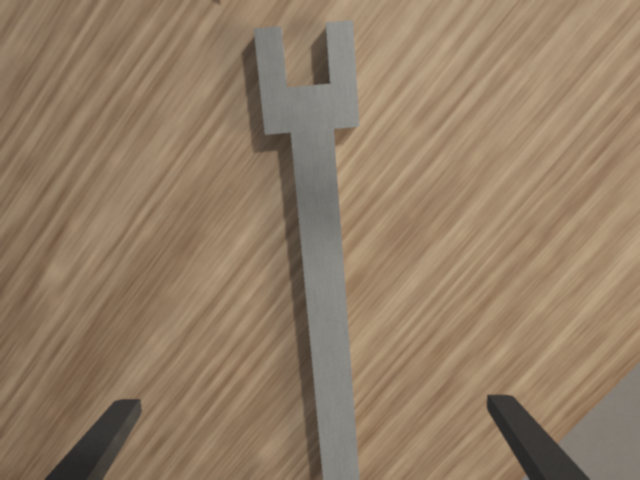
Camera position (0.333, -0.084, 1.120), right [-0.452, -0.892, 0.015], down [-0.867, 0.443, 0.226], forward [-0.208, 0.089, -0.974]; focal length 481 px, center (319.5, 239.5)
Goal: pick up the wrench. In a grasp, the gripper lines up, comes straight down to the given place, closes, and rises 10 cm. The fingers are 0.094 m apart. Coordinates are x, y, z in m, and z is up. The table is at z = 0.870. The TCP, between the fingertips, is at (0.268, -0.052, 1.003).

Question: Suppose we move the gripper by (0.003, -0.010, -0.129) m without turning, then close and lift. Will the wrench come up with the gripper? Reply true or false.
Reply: true

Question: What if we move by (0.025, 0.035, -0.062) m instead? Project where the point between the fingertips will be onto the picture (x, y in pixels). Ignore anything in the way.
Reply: (206, 300)

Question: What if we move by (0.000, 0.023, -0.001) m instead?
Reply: (240, 436)

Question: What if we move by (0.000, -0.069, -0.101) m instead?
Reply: (446, 220)

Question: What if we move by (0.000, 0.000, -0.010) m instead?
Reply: (314, 383)

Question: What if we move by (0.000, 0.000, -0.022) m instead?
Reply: (314, 364)

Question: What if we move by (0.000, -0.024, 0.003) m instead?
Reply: (397, 370)

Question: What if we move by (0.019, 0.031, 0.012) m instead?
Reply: (167, 420)

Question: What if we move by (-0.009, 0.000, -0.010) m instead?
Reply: (328, 406)
